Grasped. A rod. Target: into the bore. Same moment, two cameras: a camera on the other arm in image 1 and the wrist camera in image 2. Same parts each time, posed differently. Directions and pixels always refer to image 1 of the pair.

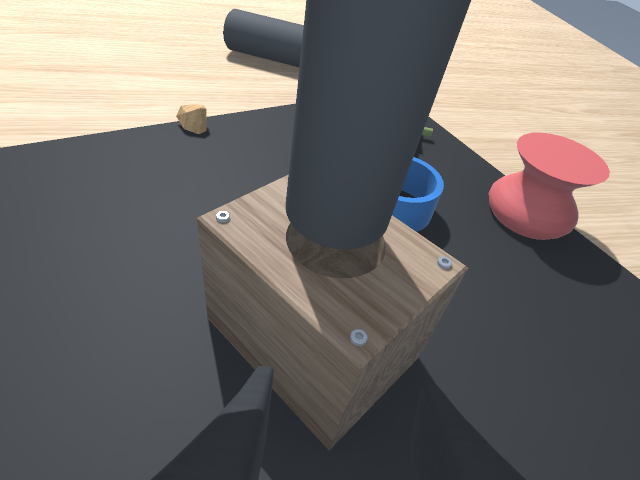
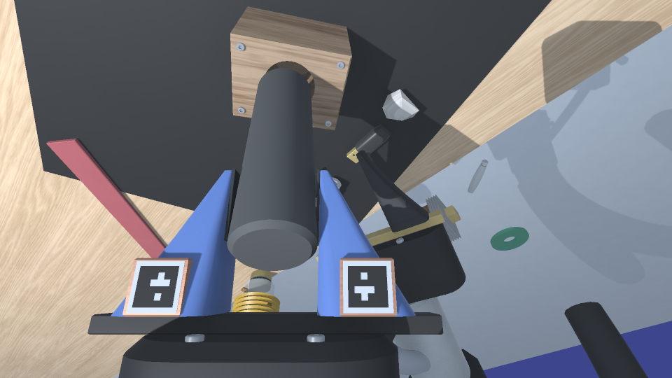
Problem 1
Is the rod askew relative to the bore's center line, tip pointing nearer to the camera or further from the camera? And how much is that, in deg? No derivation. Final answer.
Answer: Further, 3°
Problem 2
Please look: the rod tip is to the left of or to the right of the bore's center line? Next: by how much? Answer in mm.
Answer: Left, 1 mm
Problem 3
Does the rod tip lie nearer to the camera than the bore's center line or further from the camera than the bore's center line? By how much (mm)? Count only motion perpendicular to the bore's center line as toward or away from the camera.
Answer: Further, 2 mm
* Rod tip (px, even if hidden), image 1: (336,214)

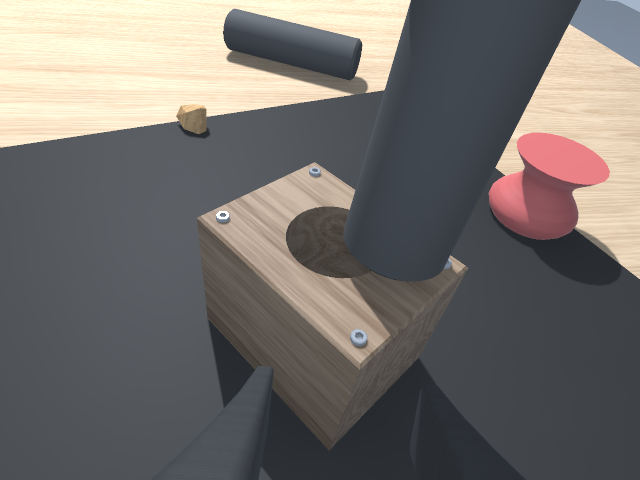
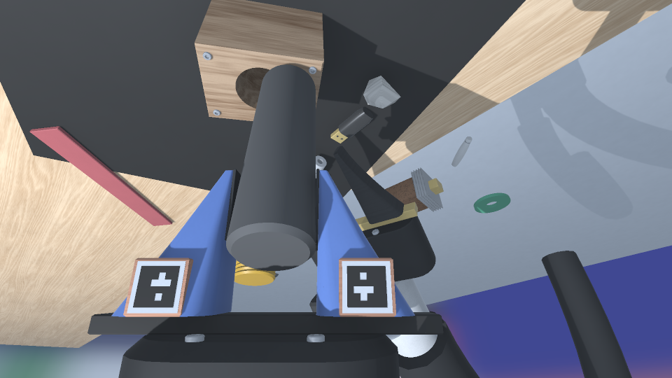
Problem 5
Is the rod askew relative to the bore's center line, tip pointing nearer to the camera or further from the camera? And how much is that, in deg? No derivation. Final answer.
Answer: Nearer, 7°
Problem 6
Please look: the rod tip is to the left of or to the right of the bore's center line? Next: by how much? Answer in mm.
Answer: Right, 16 mm
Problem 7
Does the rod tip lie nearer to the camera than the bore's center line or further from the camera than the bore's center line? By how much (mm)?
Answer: Nearer, 2 mm
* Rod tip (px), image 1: (392,248)

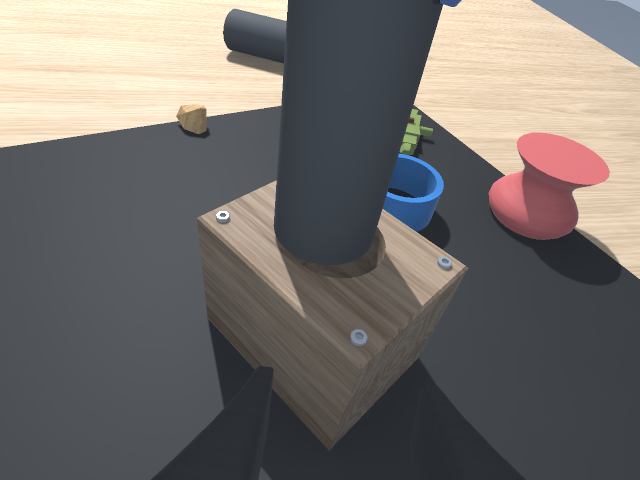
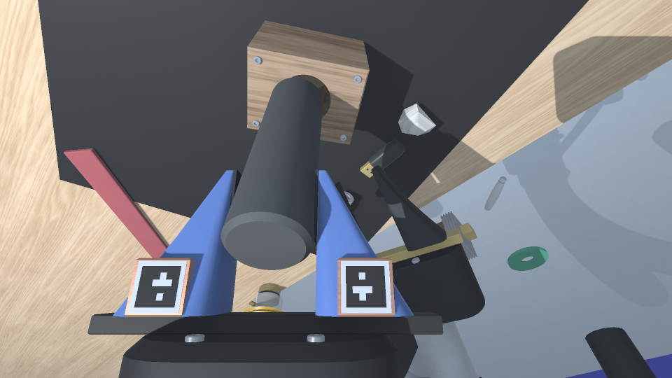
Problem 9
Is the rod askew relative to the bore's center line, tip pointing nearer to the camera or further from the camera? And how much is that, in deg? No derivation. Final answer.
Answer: 0°
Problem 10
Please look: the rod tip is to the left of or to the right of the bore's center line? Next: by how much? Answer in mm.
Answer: Left, 4 mm
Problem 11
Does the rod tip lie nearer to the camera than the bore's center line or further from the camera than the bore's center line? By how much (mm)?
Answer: Further, 1 mm
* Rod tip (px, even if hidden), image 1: (323,232)

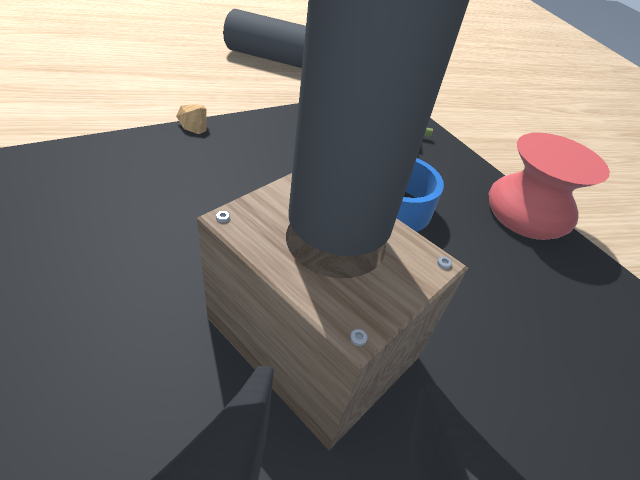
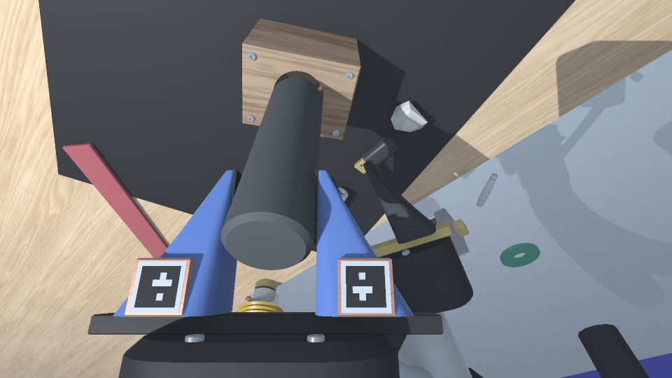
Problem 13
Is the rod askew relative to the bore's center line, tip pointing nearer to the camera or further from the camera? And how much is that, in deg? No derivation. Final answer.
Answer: 0°
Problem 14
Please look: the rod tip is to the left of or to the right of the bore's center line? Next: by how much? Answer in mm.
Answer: 0 mm
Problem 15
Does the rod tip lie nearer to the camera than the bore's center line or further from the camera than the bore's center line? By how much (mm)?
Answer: 0 mm
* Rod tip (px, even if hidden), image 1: (339,222)

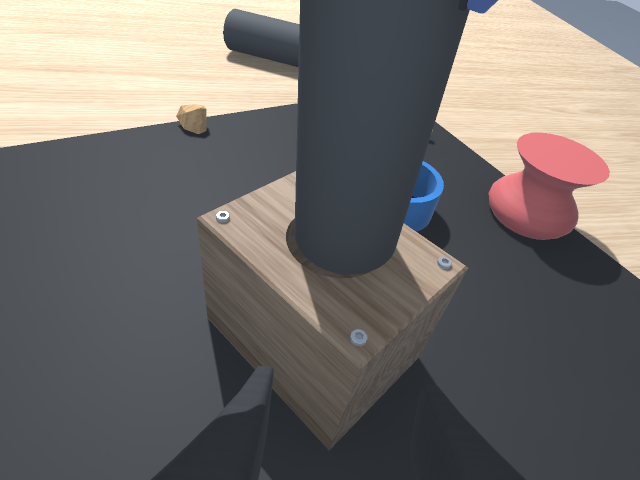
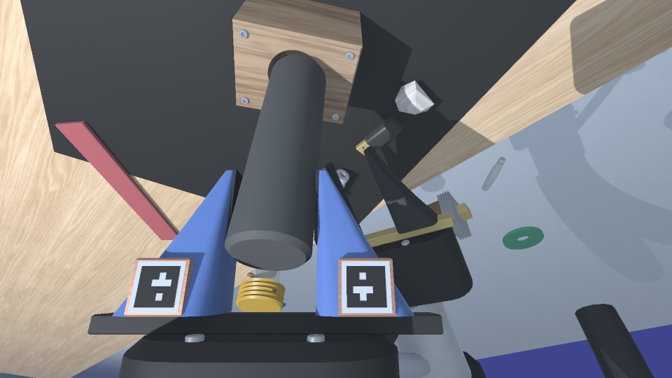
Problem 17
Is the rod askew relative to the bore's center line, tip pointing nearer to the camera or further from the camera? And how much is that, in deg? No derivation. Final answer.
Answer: Further, 5°
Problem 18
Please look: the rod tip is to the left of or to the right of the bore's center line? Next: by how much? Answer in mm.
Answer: Right, 2 mm
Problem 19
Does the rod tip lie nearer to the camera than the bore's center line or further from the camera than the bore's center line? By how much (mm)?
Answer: Nearer, 1 mm
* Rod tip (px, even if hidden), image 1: (345,237)

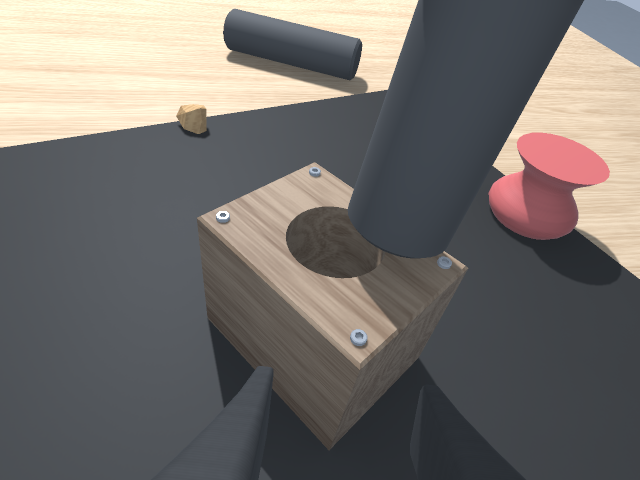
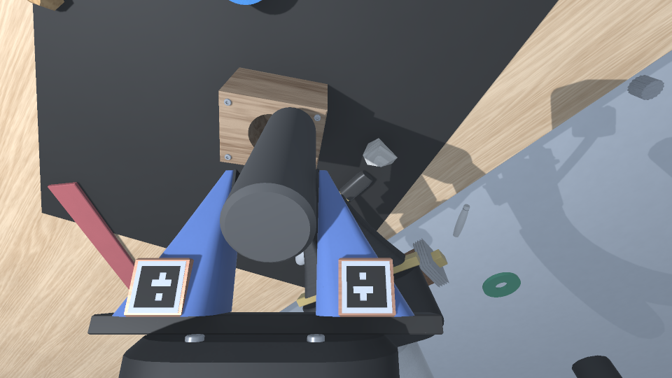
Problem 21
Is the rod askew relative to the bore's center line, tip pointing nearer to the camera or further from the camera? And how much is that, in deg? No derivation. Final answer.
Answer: Nearer, 8°
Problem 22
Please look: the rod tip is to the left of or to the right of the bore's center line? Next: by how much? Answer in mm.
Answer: Right, 16 mm
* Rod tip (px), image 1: (396,227)
